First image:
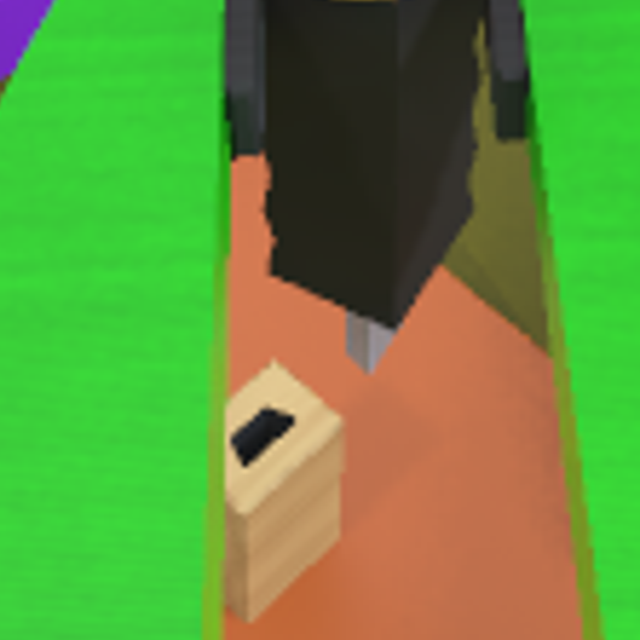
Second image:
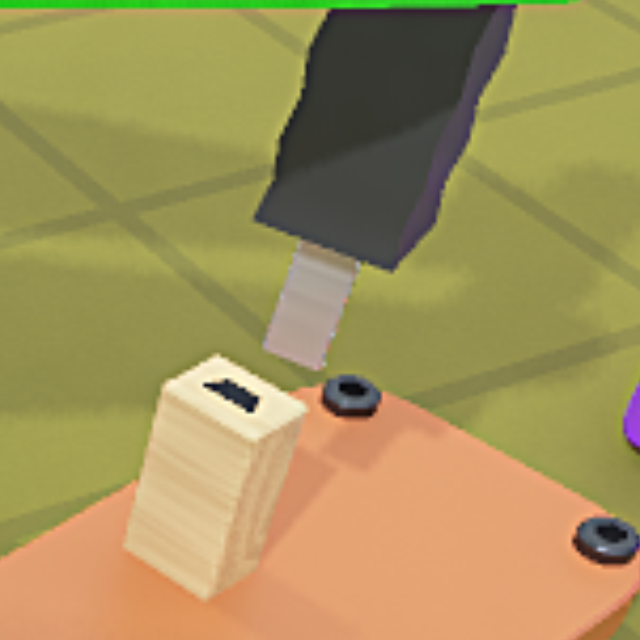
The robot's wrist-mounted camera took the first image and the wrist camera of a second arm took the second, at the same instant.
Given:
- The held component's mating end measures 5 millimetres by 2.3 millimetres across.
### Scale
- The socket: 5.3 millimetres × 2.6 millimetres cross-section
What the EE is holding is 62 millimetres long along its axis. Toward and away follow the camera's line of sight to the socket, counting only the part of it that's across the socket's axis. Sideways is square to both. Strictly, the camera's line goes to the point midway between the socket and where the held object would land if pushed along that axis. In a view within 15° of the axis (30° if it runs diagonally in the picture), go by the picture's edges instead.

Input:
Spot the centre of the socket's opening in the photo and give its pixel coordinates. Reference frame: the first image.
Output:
x=259, y=433
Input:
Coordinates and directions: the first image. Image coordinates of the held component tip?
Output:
x=372, y=343
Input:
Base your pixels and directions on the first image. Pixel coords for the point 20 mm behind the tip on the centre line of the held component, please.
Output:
x=372, y=162
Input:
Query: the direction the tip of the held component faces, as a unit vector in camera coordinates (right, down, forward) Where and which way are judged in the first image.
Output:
[-0.04, 0.74, 0.68]
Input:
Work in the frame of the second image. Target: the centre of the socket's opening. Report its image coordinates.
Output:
x=235, y=393
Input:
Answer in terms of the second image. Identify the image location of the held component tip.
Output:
x=295, y=354
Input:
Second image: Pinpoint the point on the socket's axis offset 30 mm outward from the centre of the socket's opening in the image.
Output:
x=329, y=63
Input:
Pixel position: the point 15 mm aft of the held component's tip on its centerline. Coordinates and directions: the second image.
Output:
x=358, y=183
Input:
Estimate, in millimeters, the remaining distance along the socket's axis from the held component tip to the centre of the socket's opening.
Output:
9.6 mm
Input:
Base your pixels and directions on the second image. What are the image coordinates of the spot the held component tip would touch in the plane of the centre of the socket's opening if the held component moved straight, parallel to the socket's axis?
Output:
x=265, y=450
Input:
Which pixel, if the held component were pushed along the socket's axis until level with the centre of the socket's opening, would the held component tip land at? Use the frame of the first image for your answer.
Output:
x=368, y=411
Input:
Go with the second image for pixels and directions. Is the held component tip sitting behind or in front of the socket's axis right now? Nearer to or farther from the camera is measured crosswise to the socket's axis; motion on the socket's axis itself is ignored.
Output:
In front
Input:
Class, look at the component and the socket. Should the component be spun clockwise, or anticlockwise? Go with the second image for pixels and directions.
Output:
clockwise
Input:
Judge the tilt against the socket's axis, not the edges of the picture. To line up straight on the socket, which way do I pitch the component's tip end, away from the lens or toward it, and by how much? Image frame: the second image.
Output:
Away from the lens, 2°
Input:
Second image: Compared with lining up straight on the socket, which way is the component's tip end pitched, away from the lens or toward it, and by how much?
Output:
Toward the lens, 2°
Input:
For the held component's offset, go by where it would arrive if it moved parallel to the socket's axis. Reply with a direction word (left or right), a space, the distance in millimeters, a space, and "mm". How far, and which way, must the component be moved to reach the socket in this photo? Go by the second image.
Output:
left 3.7 mm
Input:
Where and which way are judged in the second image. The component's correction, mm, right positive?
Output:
-3.7 mm
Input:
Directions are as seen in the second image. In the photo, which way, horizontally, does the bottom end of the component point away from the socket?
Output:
Left
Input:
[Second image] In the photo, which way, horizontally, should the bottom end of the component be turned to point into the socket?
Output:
Right
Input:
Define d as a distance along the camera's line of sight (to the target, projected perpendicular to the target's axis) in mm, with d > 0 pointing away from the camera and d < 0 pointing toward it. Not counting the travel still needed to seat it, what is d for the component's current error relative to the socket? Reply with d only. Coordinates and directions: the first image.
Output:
1.7
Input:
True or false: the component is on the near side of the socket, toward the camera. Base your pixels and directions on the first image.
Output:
False
